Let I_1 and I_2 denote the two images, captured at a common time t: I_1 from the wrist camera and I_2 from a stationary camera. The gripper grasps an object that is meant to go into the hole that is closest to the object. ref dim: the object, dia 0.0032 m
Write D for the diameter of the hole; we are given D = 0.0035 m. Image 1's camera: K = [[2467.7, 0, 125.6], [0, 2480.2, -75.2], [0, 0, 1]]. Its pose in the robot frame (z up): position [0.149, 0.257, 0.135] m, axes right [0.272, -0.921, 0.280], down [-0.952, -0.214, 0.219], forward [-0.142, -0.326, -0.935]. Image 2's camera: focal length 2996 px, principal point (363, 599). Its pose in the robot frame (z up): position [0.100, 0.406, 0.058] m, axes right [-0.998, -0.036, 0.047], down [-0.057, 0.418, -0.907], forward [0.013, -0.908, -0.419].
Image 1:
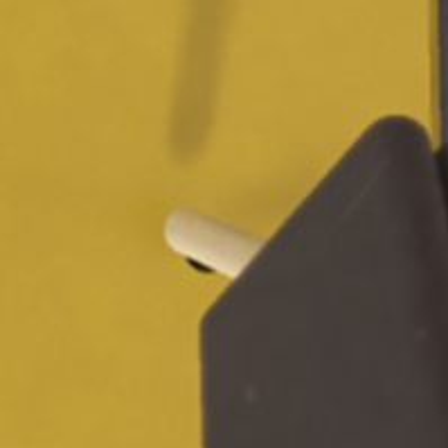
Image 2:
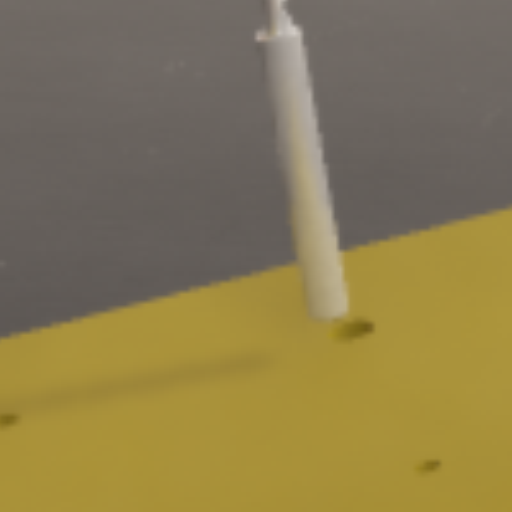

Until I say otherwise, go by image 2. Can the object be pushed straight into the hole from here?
No. Move the object 1.4 mm right and 2.6 mm away from the camera. Then slide it straight in.
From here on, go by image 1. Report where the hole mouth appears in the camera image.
(208, 247)
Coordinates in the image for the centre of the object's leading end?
(185, 228)
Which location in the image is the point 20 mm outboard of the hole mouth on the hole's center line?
(310, 281)
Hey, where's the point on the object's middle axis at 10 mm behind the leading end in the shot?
(230, 248)
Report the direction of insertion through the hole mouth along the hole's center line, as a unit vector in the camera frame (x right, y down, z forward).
[-0.28, 0.02, 0.96]
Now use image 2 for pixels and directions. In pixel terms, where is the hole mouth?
(350, 330)
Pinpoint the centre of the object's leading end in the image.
(328, 315)
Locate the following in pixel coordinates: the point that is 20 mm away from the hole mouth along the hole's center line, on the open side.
(297, 80)
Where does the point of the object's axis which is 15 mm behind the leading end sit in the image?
(295, 126)
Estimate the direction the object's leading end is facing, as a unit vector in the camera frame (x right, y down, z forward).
[0.16, 0.87, 0.47]
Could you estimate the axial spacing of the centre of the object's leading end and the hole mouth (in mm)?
2.6
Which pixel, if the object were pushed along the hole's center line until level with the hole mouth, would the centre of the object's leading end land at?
(335, 347)
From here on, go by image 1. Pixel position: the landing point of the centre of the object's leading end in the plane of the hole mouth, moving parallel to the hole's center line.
(174, 225)
